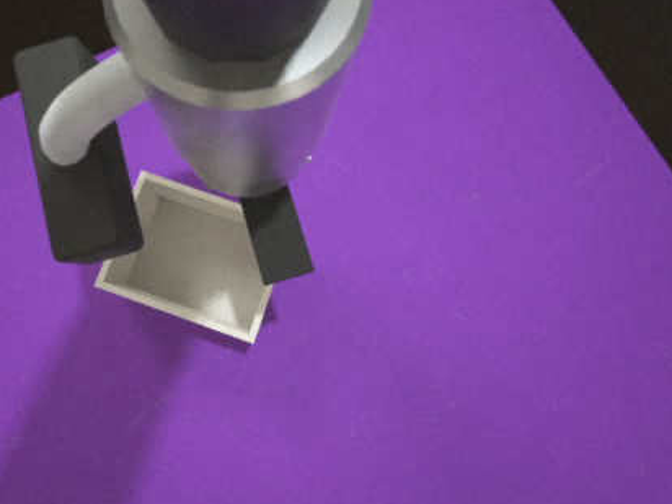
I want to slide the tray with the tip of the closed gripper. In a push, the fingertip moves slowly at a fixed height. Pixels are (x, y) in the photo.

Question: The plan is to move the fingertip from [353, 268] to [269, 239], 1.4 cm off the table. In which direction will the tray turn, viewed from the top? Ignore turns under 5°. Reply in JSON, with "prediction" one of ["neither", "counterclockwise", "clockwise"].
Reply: {"prediction": "counterclockwise"}
